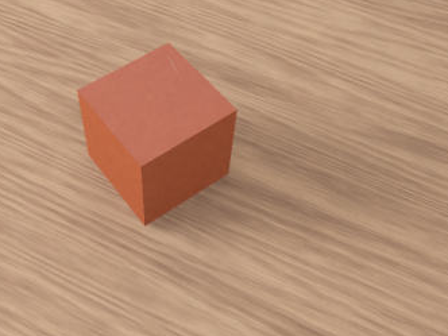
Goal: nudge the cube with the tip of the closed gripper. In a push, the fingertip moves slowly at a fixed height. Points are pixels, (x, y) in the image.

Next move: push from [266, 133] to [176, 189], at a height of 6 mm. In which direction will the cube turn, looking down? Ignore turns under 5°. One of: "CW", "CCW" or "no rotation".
CW
